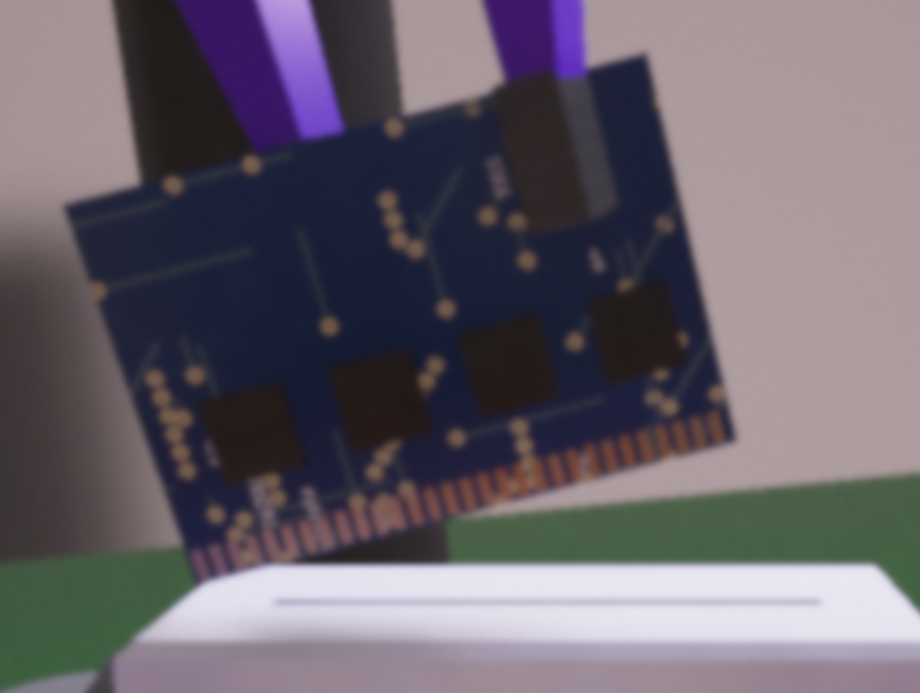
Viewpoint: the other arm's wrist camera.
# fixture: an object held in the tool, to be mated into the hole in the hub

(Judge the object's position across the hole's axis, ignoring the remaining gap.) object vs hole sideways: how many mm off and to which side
8.6 mm, left
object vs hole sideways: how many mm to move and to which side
8.6 mm, right
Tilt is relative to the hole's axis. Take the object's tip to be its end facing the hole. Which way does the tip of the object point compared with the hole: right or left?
Right
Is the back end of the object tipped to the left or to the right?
left
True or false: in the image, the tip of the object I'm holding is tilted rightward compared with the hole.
True
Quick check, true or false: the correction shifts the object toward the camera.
False
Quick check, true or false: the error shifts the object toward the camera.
True
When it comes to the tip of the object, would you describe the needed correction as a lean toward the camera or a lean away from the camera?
Toward
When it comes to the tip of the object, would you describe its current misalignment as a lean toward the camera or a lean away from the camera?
Away
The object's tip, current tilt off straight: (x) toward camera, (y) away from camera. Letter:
y
